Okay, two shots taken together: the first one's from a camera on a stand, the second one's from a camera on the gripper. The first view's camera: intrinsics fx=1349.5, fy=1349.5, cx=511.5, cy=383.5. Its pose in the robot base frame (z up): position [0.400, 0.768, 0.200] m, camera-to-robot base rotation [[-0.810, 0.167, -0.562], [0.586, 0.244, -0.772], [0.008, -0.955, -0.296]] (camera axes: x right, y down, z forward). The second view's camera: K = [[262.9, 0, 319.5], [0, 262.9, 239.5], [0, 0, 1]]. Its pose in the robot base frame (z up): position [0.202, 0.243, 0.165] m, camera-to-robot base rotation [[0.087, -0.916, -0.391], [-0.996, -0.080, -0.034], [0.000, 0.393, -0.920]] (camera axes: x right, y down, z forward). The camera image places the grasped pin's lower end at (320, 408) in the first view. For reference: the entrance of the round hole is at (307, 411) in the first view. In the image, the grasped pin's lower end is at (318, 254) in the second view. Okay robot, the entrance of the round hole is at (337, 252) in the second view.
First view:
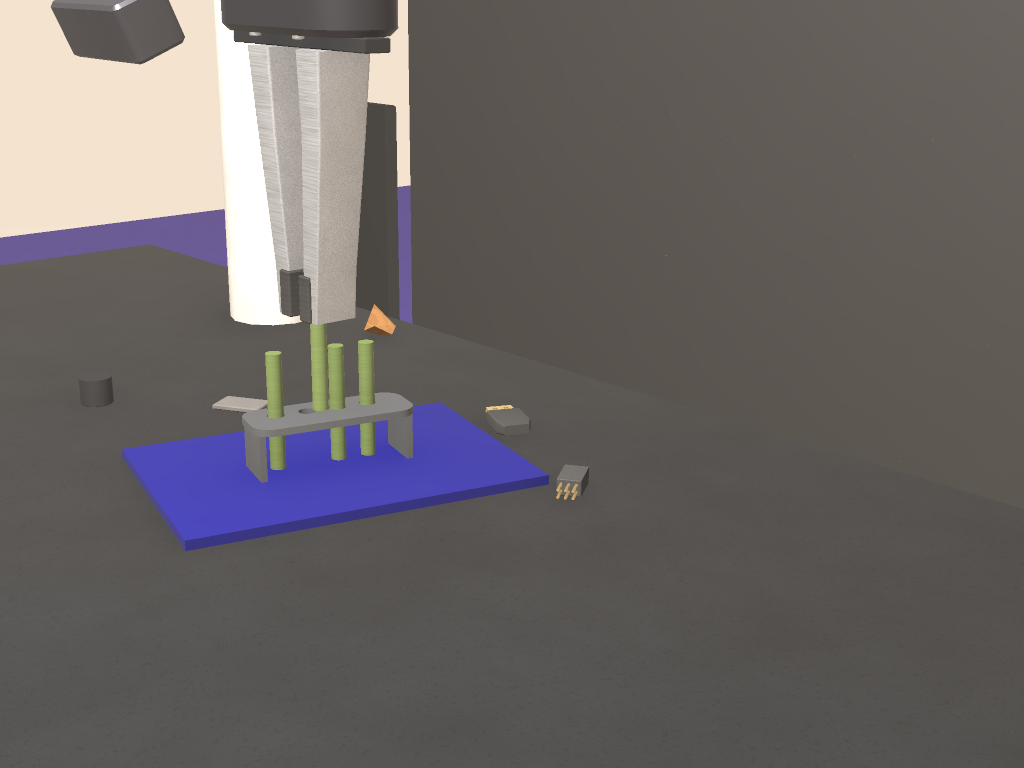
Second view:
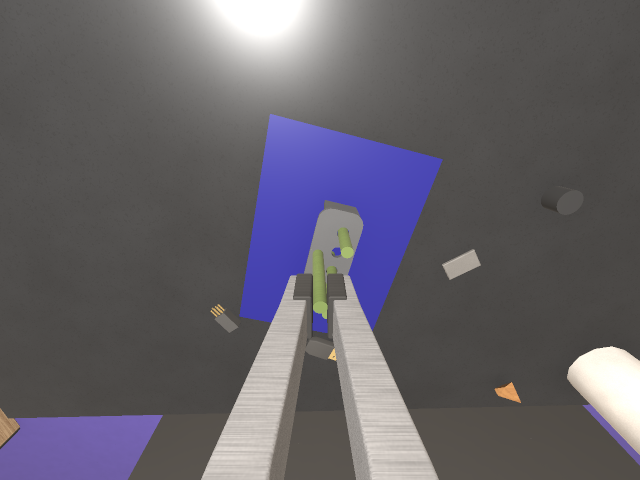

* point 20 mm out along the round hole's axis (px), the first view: (305, 370)
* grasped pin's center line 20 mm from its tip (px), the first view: (319, 366)
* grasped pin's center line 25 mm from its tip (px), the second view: (318, 273)
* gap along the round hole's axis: 5 mm
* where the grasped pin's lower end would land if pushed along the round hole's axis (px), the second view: (318, 251)
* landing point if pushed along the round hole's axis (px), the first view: (321, 418)
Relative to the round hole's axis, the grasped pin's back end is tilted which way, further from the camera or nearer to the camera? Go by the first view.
further
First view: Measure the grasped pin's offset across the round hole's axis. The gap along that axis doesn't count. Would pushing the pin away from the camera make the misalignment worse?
No
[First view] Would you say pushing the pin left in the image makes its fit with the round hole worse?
No
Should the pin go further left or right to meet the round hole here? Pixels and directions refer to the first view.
left
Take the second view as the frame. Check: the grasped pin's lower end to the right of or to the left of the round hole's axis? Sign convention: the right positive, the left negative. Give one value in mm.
-13
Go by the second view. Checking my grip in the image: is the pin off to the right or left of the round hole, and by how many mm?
Left, 13 mm
